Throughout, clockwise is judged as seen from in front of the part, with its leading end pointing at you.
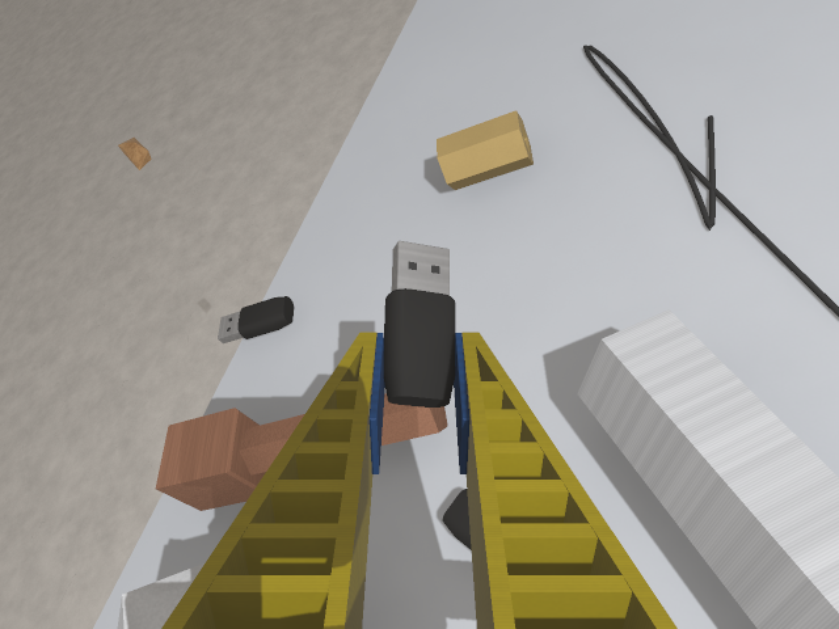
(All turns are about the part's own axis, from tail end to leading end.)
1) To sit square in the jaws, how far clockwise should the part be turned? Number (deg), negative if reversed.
19
